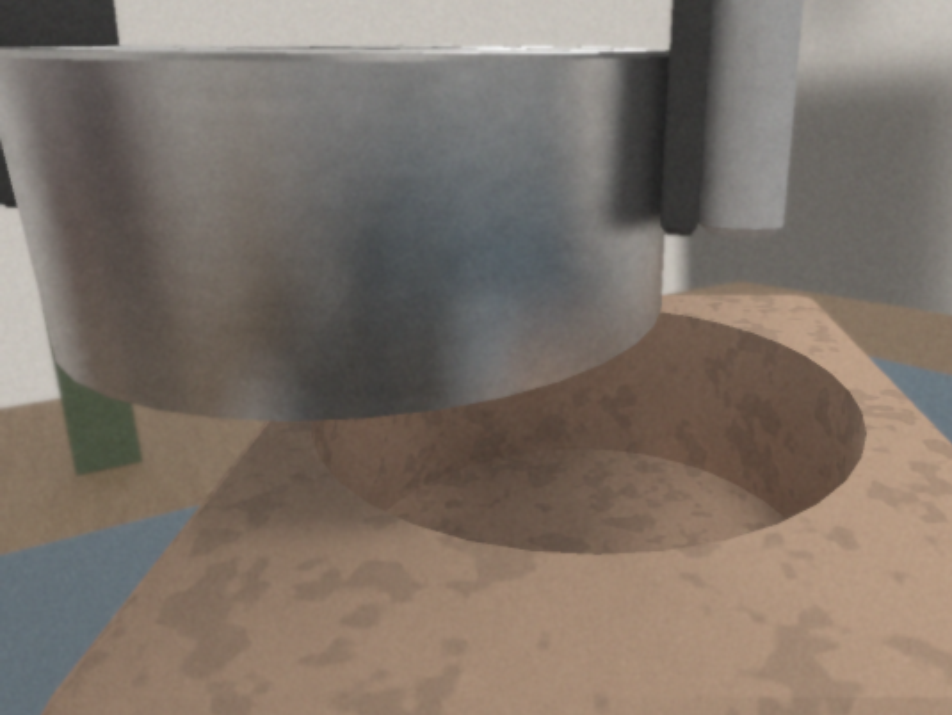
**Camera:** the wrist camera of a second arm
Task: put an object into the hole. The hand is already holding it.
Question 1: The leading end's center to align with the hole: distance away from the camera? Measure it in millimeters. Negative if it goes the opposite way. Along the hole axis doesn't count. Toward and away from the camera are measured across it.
0
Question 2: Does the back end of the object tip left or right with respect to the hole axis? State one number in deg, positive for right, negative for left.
0.0
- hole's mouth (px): [586, 391]
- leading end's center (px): [380, 293]
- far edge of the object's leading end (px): [404, 229]
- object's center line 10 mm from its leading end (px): [368, 148]
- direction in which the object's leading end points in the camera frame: [0.00, 0.94, 0.35]
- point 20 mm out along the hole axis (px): [590, 120]
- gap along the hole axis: 8 mm
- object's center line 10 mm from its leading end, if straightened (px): [368, 148]
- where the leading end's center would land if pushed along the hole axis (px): [389, 400]
